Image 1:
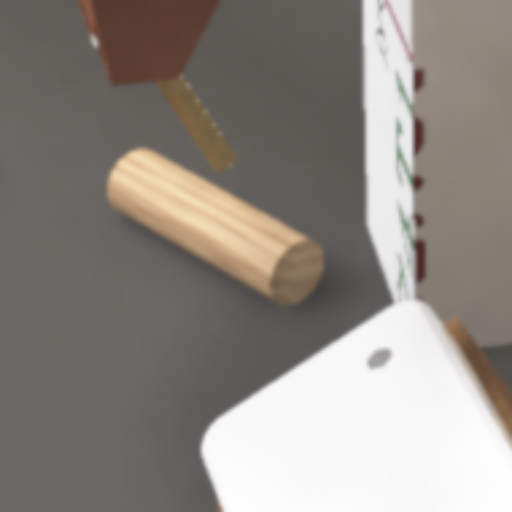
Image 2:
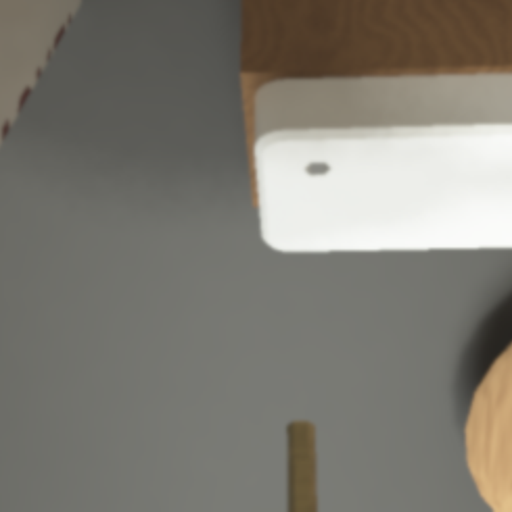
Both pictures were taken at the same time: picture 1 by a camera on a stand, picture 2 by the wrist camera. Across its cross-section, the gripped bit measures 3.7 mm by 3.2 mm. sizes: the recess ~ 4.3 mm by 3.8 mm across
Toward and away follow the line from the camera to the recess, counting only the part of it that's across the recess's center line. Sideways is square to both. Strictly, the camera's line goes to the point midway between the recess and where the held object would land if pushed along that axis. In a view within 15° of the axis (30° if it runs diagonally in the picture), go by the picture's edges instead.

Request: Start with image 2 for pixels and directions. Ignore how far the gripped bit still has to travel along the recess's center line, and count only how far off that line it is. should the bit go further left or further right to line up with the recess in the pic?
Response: further right
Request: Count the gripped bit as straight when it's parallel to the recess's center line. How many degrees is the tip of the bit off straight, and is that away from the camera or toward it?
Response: 3.4°, away from the camera
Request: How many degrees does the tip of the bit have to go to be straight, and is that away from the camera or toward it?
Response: 3.4°, toward the camera
